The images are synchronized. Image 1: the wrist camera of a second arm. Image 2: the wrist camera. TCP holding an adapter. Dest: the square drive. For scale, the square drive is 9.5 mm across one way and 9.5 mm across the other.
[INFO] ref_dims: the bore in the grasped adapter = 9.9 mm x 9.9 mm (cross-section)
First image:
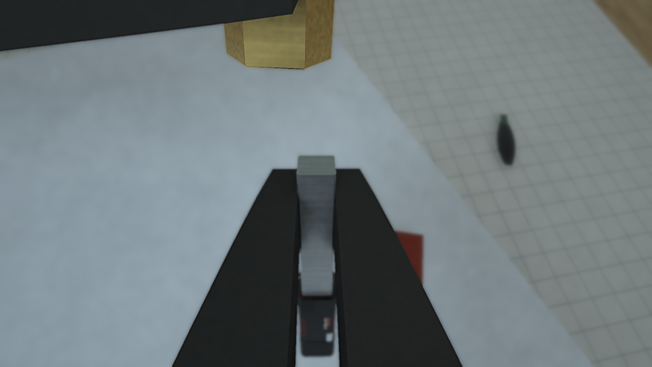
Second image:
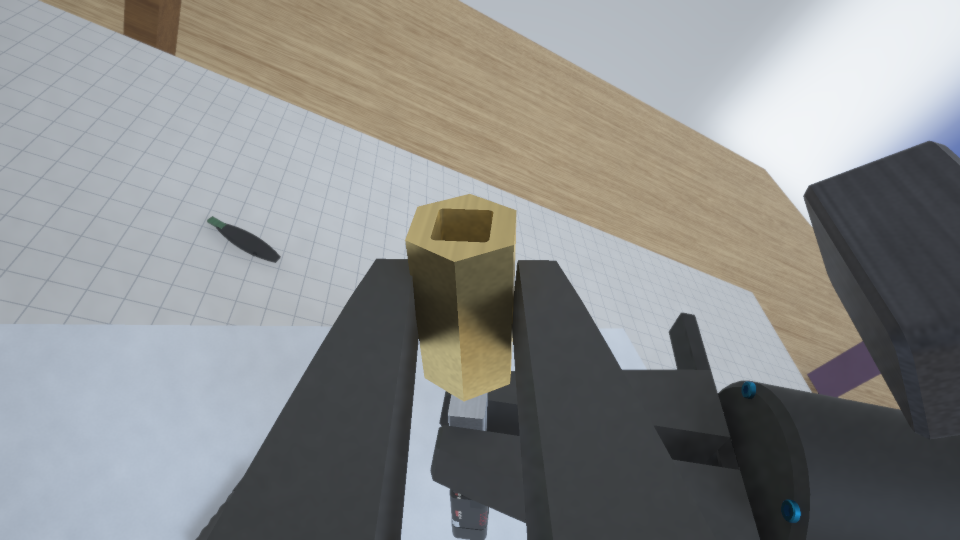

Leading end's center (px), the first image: (279, 57)
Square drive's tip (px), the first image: (316, 164)
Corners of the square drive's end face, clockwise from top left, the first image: (297, 155), (334, 155), (336, 174), (296, 175)
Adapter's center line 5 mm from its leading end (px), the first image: (278, 30)
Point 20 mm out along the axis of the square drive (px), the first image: (315, 85)
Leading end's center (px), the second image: (469, 362)
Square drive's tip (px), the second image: (468, 401)
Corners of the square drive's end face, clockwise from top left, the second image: (453, 384), (487, 388), (484, 419), (447, 415)
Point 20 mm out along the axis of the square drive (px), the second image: (467, 353)
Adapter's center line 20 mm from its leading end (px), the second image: (466, 294)
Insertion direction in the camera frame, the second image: [0.00, 0.75, 0.67]
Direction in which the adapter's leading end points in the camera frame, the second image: [0.02, 0.78, 0.63]
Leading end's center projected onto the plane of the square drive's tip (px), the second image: (470, 426)
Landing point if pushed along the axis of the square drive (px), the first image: (286, 168)
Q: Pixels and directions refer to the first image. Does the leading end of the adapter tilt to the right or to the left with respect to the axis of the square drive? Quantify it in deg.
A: 2.6 degrees left
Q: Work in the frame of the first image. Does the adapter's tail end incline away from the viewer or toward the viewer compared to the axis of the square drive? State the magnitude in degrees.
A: 1.5 degrees away
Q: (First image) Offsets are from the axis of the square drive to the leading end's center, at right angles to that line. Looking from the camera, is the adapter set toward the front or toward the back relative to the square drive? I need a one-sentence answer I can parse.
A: It is set toward the front.
